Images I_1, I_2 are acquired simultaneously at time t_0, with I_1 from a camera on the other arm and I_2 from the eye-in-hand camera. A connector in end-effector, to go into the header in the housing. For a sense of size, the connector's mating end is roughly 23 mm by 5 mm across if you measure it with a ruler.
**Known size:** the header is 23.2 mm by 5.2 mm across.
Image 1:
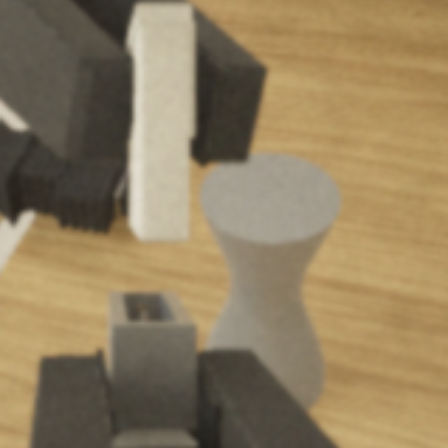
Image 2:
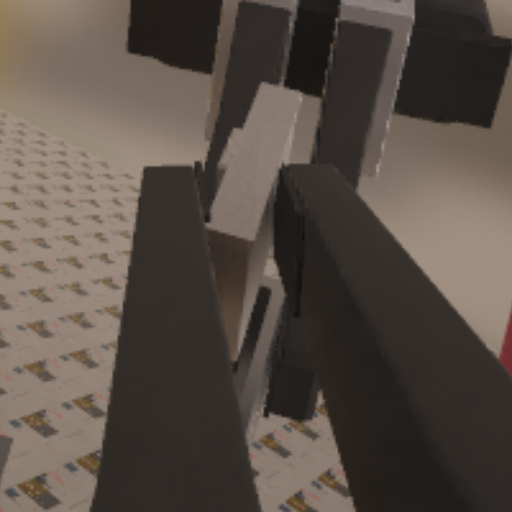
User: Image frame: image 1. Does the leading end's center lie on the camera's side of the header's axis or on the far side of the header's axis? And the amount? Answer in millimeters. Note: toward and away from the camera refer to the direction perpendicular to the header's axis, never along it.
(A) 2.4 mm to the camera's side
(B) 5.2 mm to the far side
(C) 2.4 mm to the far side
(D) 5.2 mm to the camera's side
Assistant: D
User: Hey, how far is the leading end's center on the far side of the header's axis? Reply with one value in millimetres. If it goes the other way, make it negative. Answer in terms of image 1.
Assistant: -5.2
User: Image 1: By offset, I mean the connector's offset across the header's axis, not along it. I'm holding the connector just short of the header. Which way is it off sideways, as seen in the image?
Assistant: Right.
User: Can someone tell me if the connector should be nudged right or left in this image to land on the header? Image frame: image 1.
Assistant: It should be nudged left.
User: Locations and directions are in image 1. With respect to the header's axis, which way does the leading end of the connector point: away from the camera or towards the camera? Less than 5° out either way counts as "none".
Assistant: none
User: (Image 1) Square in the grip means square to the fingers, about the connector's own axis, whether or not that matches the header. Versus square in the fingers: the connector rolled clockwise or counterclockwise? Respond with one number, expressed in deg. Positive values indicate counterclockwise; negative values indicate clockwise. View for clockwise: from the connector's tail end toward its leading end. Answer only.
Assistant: -21
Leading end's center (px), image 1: (157, 234)
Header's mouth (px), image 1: (146, 305)
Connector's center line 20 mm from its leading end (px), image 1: (156, 57)
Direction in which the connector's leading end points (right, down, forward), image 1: [0.00, 1.00, -0.07]
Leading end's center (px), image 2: (241, 280)
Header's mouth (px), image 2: (232, 355)
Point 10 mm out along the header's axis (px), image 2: (238, 310)
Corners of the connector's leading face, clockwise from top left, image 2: (246, 210), (280, 219), (236, 364), (196, 351)
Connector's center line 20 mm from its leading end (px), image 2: (255, 176)
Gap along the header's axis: 8.7 mm
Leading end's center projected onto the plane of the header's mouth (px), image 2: (236, 319)
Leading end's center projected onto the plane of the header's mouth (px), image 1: (157, 312)
